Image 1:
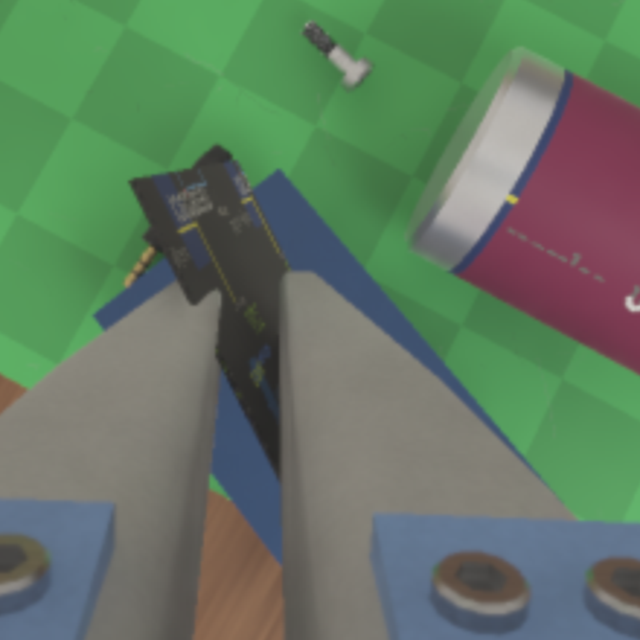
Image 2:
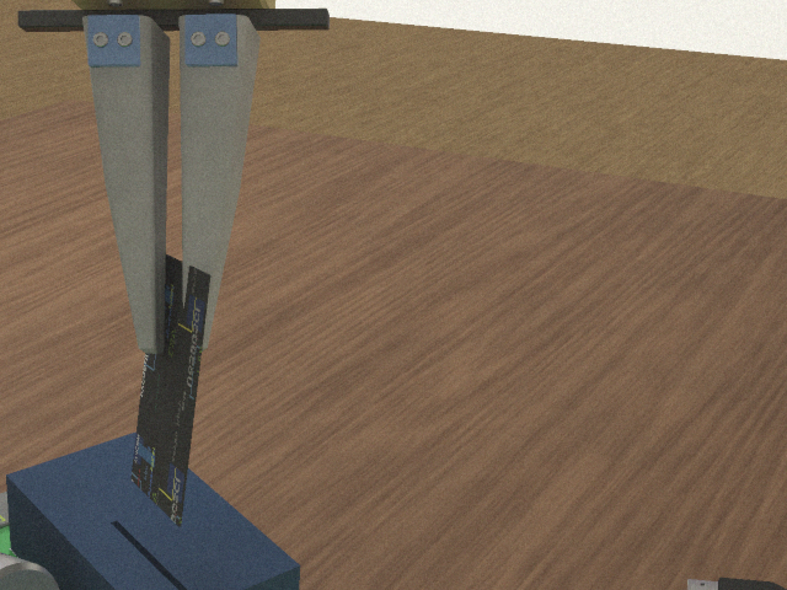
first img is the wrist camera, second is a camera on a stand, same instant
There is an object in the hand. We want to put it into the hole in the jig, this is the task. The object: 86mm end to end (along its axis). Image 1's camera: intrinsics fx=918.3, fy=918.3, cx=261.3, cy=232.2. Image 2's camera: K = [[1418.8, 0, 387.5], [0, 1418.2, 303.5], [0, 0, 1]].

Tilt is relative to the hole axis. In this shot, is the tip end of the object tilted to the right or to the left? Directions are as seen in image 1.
It's tilted to the right.

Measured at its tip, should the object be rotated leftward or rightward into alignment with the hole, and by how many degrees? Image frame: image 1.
Leftward, 4.2°

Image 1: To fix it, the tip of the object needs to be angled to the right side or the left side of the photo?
It needs to be angled to the left side.

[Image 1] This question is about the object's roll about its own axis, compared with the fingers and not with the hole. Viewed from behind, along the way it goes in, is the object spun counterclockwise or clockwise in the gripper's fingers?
counterclockwise

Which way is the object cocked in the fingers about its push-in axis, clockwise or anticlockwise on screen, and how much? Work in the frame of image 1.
anticlockwise, 29.1°

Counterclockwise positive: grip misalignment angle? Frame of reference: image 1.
+29.1°

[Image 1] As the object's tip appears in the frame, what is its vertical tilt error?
Tip tilted up

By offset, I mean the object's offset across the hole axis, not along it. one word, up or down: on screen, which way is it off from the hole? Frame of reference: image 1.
up

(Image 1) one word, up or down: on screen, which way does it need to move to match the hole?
down

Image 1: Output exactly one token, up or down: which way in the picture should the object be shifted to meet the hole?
down

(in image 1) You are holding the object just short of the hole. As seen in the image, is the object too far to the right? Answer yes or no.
No

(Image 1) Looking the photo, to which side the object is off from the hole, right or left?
Left

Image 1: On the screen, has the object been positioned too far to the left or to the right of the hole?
It has been positioned too far to the left.

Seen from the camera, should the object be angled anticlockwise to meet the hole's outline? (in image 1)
Yes
